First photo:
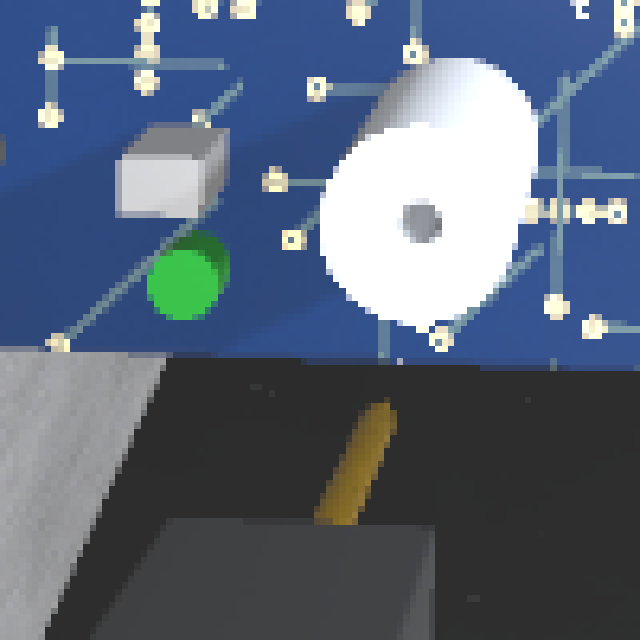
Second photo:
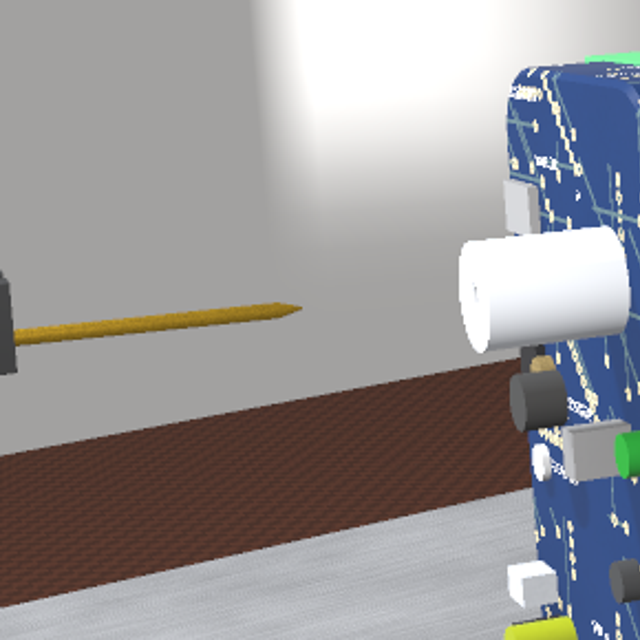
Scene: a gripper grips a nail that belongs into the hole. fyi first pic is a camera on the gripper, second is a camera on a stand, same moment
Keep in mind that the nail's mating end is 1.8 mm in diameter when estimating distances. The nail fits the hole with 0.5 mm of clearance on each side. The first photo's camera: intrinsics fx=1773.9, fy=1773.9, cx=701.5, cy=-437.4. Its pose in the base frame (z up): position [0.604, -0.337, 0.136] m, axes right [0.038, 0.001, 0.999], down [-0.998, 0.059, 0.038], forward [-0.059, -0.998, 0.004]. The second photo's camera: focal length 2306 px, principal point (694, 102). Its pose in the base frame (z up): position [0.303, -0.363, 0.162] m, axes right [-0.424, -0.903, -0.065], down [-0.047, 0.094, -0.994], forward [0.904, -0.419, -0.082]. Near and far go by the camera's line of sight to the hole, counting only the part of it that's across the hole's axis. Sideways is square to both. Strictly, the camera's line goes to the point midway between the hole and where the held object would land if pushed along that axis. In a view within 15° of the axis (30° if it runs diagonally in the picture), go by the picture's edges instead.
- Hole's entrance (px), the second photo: (474, 297)
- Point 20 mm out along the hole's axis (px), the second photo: (302, 318)
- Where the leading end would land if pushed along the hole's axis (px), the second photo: (478, 286)
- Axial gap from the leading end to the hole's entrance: 20.3 mm
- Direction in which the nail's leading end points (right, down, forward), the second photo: [0.96, -0.08, 0.27]
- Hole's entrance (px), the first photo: (418, 224)
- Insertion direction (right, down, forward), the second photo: [0.93, -0.09, 0.35]
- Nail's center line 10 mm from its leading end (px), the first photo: (351, 480)
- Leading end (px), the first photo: (386, 403)
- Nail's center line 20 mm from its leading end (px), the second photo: (117, 327)
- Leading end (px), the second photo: (302, 307)
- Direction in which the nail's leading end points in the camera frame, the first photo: [-0.01, 0.10, 0.99]
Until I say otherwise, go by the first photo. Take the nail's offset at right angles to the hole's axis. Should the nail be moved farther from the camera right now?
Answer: No
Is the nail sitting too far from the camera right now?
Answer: Yes
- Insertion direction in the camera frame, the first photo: [0.00, 0.01, 1.00]
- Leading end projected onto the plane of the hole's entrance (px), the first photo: (440, 258)
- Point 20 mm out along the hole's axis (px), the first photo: (359, 359)
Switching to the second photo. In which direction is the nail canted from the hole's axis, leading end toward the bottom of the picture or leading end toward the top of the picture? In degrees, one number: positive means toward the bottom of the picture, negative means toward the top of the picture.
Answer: 1
